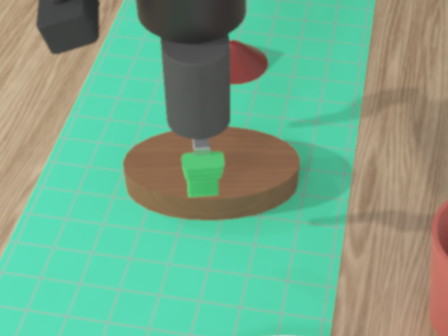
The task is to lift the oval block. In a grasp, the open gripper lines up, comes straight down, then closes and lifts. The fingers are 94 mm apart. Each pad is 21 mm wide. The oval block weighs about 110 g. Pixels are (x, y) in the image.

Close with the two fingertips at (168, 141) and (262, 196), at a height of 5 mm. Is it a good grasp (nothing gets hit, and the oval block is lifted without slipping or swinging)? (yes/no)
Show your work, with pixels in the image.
Way in: a finger hits the oval block at (254, 186).
Answer: no
